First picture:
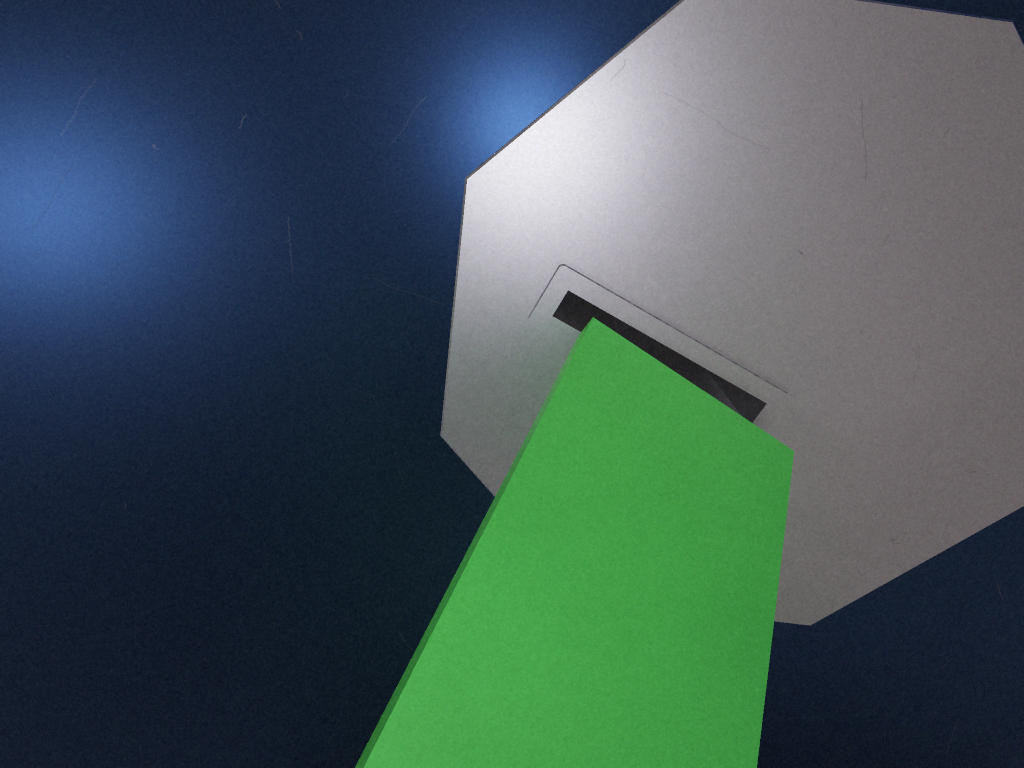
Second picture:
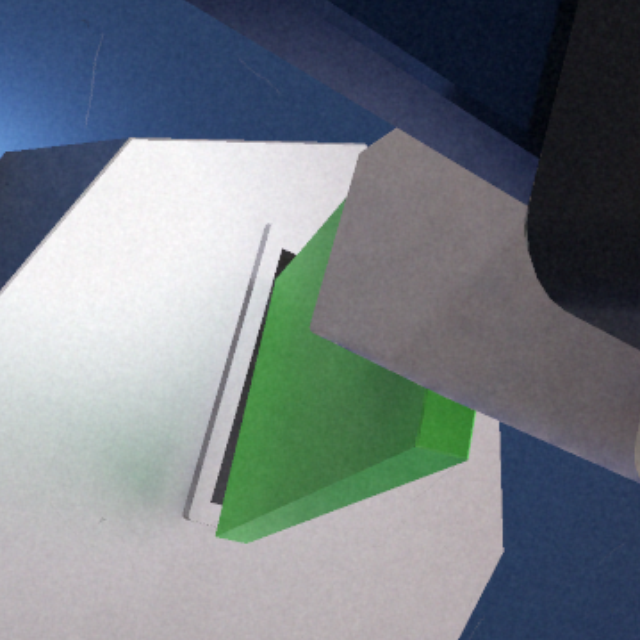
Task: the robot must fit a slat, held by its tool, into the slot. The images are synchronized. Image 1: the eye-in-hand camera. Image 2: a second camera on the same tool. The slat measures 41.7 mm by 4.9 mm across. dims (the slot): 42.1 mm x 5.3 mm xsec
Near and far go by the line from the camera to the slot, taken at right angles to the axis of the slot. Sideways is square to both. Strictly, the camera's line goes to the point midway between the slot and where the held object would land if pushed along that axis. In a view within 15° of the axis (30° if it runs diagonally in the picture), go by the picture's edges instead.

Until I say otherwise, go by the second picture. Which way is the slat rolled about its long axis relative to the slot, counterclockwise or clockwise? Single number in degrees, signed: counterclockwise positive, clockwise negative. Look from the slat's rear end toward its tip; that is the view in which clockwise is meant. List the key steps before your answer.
Across its tip, its midline runs from (246, 403) to (276, 411)
Matched to the slot, that would run from (246, 403) to (276, 410)
So it's rolled about 1° clockwise
Final answer: -1

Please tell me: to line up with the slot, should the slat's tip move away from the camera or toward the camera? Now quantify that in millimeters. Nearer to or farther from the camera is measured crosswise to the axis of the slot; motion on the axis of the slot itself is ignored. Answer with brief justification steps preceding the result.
The second picture: tip at (261, 407), slot at (259, 376)
The first picture: tip at (686, 391), slot at (661, 360)
Let g be the gap along the axis, d the offset away from the second picture's camera, and s the offset downward in the second picture
s ≈ 4.8 mm
In the second picture it looks 0.9 mm out along the axis: 0.62 g + 0.79 d - 0.02 s = 0.9
In the first picture it looks 6.7 mm out along the axis: 0.37 g - 0.56 d + 0.74 s = 6.7
Solving: g = 4.8 mm, d = -2.5 mm
Final answer: away, 2.5 mm

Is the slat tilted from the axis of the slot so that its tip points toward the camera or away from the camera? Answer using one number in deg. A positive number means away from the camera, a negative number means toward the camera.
27
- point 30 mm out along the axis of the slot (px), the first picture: (703, 430)
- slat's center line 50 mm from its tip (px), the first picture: (608, 649)
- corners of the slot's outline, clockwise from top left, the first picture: (568, 290), (766, 403), (749, 426), (552, 316)
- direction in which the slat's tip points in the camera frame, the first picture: [0.36, -0.62, 0.69]
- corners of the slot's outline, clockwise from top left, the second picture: (282, 247), (305, 258), (236, 509), (210, 502)
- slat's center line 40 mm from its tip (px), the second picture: (330, 351)
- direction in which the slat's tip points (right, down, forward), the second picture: [-0.37, 0.27, 0.89]
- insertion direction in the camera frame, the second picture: [-0.73, -0.01, 0.68]
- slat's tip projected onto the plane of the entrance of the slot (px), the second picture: (242, 404)
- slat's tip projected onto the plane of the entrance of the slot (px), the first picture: (680, 382)

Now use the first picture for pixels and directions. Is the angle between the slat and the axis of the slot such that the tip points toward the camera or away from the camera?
toward
